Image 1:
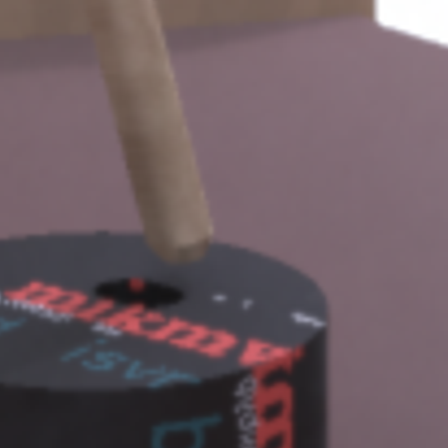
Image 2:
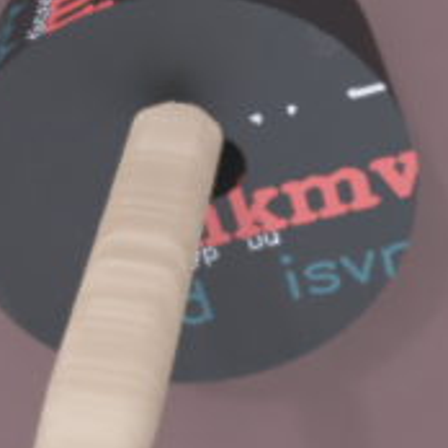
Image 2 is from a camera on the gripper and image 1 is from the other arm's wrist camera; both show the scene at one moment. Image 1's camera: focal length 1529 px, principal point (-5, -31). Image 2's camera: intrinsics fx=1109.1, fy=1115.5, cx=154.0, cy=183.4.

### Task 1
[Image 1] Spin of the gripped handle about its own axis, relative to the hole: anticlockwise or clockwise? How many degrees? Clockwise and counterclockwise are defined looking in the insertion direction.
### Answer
clockwise, 19°
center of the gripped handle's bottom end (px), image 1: (184, 257)
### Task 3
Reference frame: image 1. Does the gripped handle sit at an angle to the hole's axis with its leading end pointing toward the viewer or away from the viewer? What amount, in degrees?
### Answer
toward, 3°
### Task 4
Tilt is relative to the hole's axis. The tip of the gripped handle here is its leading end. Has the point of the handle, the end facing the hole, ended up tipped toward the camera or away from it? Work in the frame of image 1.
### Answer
Toward the camera
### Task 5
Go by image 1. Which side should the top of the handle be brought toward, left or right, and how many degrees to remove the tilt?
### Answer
Right, 13°
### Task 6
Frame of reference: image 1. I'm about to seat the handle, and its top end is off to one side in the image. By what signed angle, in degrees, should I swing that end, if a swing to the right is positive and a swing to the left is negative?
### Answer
13°
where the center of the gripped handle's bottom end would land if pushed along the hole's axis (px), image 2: (181, 107)
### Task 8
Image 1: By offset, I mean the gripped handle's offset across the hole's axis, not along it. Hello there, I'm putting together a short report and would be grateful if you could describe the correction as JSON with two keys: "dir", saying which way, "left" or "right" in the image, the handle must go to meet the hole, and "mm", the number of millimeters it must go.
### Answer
{"dir": "left", "mm": 9}
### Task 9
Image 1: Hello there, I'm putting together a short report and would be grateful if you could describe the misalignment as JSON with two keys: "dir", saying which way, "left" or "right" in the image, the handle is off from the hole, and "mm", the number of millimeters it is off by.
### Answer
{"dir": "right", "mm": 9}
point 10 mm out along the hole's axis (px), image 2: (198, 203)
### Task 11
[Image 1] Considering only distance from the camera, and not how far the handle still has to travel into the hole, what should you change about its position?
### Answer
Move it closer to the camera
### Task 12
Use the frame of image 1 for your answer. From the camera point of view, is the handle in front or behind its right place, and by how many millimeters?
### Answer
Behind, 10 mm
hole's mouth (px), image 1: (138, 293)
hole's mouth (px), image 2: (196, 171)
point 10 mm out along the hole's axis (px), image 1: (137, 240)
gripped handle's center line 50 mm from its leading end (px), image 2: (118, 349)
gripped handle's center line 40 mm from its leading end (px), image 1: (131, 53)
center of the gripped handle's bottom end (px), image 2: (181, 118)
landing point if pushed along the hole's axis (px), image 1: (185, 276)
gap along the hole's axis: 4 mm
